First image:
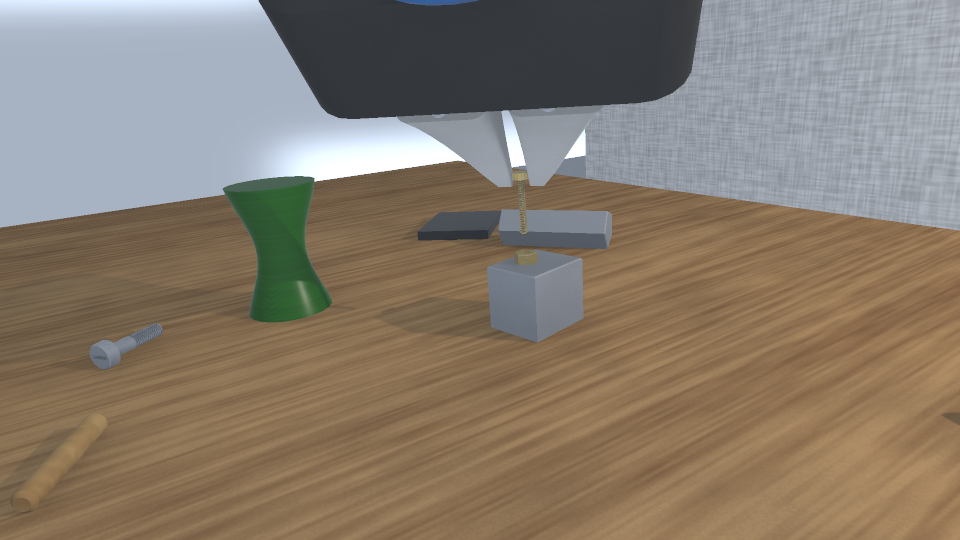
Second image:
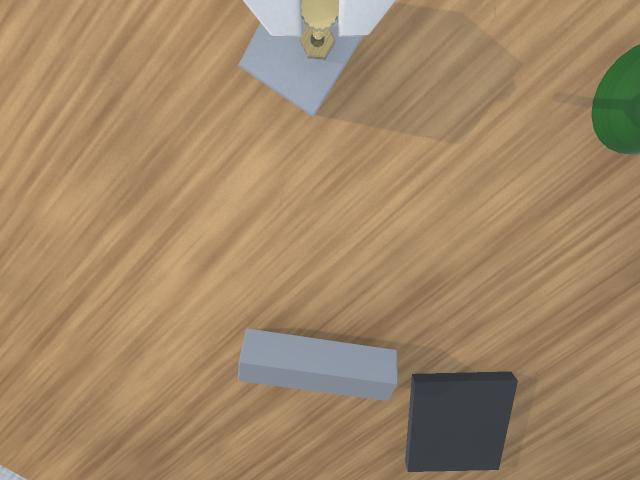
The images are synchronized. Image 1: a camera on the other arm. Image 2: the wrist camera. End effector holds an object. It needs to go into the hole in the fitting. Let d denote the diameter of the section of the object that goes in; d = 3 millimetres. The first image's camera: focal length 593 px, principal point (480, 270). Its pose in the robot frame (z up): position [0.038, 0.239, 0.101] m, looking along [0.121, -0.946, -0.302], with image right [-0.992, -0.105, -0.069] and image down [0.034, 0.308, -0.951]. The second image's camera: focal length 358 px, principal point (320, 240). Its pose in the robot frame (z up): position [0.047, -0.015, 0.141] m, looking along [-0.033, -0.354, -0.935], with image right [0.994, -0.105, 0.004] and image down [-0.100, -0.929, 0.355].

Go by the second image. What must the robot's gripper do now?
It's lined up and straight, so slide it straight in.
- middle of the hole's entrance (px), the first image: (525, 251)
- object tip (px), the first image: (524, 232)
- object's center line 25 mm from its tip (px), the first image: (520, 172)
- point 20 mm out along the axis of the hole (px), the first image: (523, 204)
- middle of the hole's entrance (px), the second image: (317, 39)
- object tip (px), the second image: (318, 33)
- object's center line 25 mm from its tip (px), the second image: (319, 7)
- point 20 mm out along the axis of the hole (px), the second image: (317, 23)
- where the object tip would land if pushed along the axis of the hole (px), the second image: (318, 38)
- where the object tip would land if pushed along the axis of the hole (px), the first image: (525, 252)
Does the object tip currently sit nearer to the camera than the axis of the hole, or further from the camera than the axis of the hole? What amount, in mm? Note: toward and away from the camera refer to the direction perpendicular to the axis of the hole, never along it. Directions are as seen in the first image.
nearer, 0.1 mm
